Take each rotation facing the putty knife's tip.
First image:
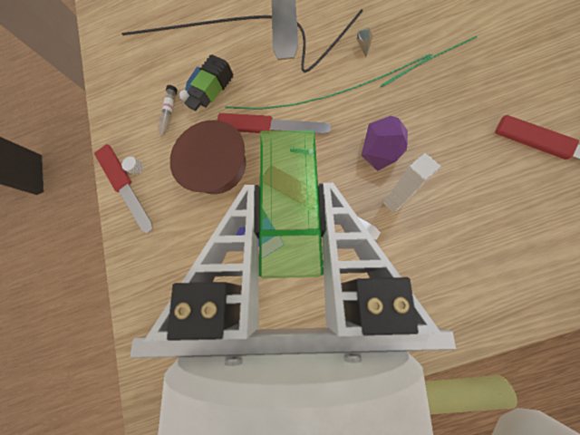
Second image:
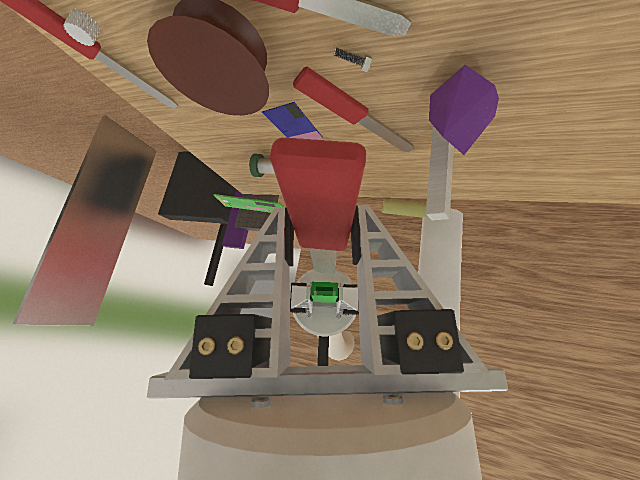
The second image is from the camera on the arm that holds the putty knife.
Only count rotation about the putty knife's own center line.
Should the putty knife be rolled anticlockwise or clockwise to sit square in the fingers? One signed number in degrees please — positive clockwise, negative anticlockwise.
7
